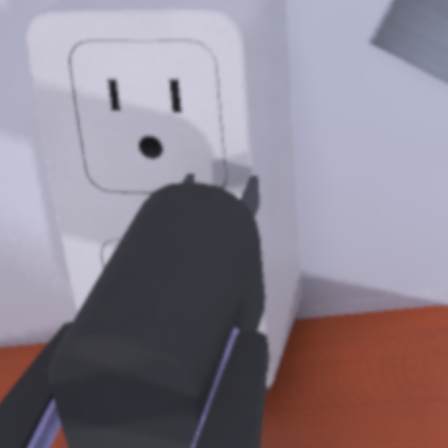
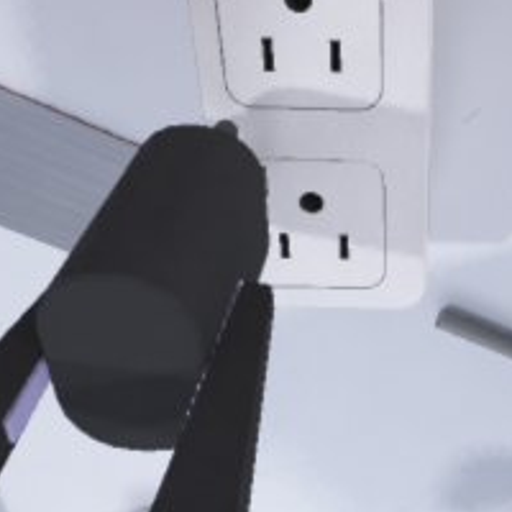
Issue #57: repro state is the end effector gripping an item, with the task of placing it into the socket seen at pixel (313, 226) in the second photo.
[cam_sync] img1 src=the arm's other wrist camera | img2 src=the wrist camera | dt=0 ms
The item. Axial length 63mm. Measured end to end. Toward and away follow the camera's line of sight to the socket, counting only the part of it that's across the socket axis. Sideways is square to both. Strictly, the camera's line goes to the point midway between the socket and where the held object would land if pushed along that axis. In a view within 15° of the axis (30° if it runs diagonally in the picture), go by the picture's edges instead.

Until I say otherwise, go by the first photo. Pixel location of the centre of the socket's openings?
(147, 119)
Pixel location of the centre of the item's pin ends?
(226, 211)
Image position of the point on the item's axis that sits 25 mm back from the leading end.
(193, 282)
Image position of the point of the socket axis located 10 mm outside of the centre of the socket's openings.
(129, 142)
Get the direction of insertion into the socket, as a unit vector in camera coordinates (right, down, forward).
[0.06, -0.55, 0.83]
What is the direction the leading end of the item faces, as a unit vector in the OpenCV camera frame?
[0.03, -0.55, 0.83]
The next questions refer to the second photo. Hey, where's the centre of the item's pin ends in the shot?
(229, 155)
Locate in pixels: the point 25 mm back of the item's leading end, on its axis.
(196, 224)
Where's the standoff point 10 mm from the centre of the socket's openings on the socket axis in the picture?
(306, 253)
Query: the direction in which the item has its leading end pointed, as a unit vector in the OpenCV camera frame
[0.03, -0.55, 0.83]
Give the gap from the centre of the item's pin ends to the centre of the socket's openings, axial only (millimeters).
2.4 mm
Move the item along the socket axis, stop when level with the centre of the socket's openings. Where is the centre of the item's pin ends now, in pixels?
(232, 149)
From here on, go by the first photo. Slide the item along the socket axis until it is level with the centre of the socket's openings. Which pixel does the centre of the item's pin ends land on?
(229, 205)
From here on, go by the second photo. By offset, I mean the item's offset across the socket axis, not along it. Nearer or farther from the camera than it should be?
nearer
